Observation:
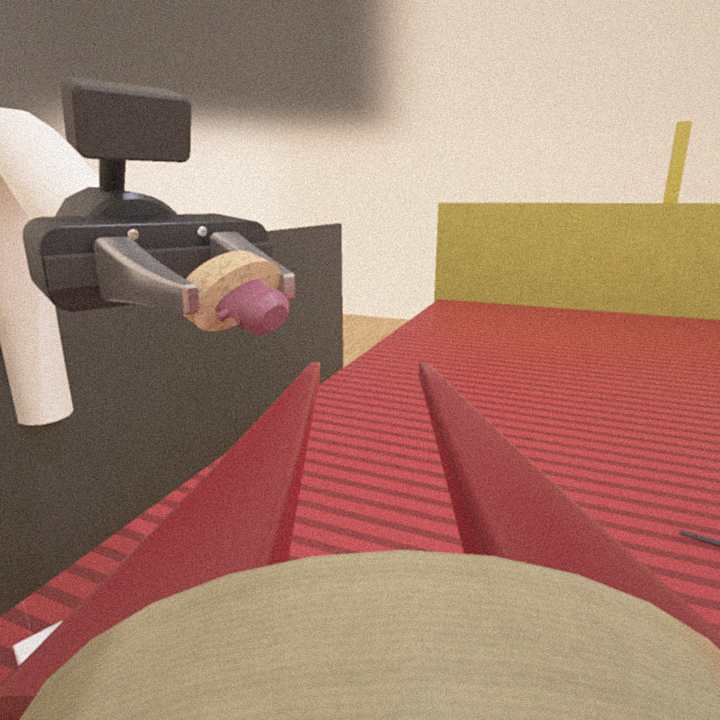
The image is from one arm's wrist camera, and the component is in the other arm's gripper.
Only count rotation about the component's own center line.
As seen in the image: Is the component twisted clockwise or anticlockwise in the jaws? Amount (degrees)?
anticlockwise, 26°

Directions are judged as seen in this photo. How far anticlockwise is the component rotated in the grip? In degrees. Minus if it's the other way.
26

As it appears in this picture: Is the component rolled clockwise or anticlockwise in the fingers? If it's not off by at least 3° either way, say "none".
anticlockwise

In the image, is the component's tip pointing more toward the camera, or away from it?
toward

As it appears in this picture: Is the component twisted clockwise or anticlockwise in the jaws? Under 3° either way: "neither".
anticlockwise
